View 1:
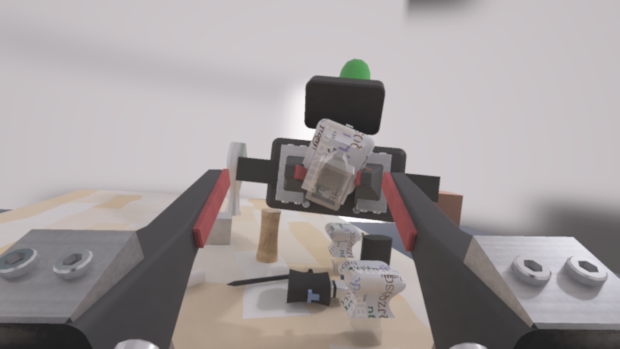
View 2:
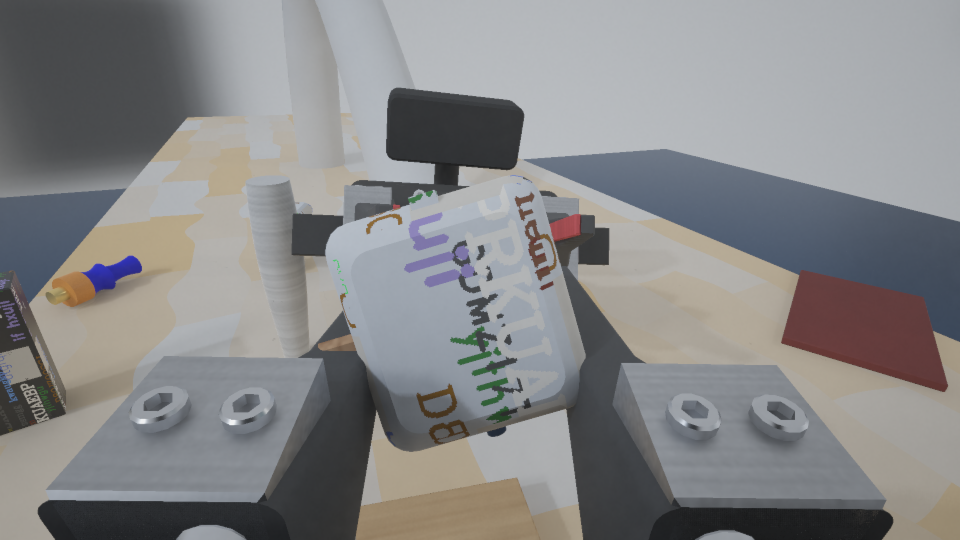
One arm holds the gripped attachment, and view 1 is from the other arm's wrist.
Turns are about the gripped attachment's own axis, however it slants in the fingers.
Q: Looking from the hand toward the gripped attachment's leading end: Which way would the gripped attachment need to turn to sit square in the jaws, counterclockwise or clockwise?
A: Clockwise

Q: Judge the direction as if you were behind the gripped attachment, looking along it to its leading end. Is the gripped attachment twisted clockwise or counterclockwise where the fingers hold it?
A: Counterclockwise

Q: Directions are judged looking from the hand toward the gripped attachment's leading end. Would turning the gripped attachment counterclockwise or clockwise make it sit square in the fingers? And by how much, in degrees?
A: 18° clockwise

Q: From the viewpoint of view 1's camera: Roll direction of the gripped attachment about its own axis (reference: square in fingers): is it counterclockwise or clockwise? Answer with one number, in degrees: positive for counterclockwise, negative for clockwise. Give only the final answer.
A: -18

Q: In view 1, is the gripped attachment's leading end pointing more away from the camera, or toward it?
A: Toward
